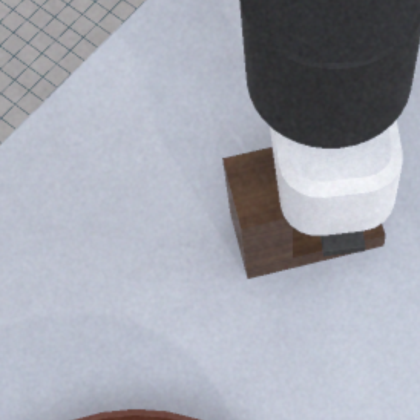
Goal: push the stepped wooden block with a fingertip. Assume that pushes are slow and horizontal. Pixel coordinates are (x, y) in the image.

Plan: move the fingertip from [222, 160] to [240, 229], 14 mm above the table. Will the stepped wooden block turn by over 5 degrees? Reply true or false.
true
